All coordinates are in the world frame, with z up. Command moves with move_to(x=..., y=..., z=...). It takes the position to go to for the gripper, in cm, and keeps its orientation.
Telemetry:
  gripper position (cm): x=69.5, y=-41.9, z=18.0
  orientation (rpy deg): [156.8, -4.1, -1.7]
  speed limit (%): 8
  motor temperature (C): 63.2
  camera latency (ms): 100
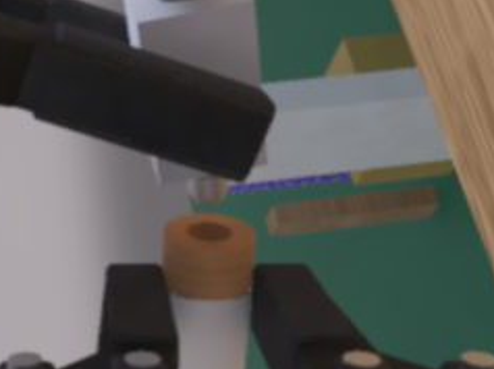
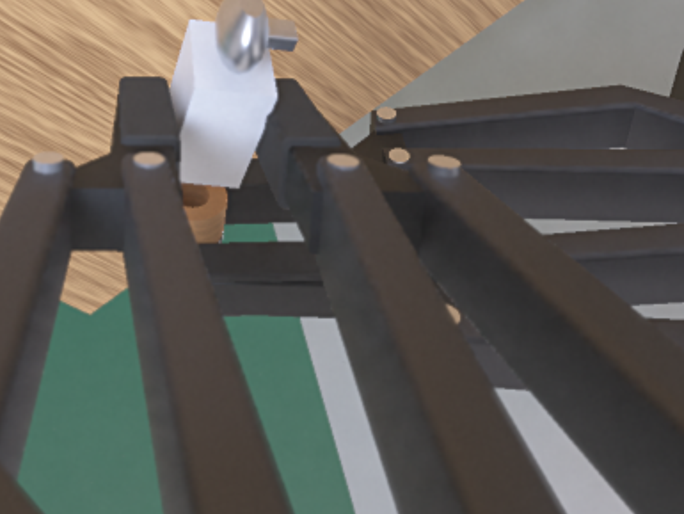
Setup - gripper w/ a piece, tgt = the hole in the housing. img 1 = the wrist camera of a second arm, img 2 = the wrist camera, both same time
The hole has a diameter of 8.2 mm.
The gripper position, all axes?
x=69.5, y=-41.9, z=18.0

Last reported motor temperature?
63.2 C

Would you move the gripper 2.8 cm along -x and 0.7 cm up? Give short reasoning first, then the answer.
Now at x=69.5, y=-41.9, z=18.0
Move by x=-2.8, y=0.0, z=0.7
x: 69.5 - 2.8 = 66.7
y: -41.9 + 0.0 = -41.9
z: 18.0 + 0.7 = 18.7
Answer: move_to(x=66.7, y=-41.9, z=18.7)
